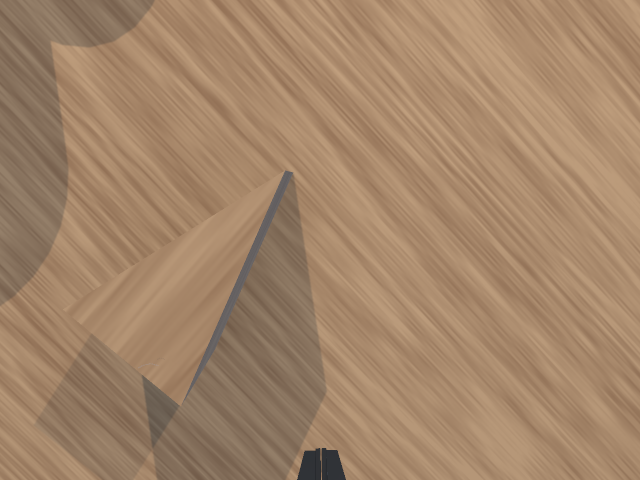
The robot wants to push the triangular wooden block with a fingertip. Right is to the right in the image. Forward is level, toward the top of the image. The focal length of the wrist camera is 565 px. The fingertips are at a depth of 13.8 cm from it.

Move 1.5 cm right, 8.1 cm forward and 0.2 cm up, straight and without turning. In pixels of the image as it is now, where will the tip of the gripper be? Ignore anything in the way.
[388, 136]

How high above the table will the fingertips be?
2.2 cm

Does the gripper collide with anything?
No.

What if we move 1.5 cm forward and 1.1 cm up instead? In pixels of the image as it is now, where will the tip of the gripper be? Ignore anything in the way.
[321, 433]

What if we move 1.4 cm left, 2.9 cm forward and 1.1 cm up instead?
[258, 374]

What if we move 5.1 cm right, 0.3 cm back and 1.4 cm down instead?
[511, 454]
